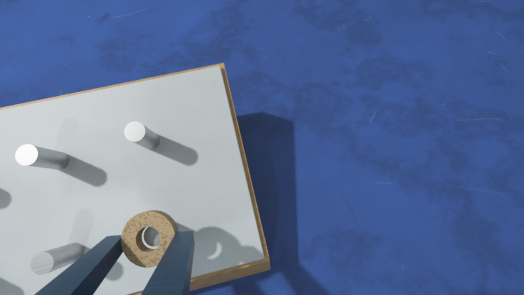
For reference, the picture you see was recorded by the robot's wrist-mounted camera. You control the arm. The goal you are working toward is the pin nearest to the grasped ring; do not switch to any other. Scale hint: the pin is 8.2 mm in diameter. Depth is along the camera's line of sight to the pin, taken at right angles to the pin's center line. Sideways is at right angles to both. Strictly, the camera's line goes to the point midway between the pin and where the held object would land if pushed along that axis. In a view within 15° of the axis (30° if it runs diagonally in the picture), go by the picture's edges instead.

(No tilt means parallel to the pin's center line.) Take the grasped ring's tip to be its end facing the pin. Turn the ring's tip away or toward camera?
away
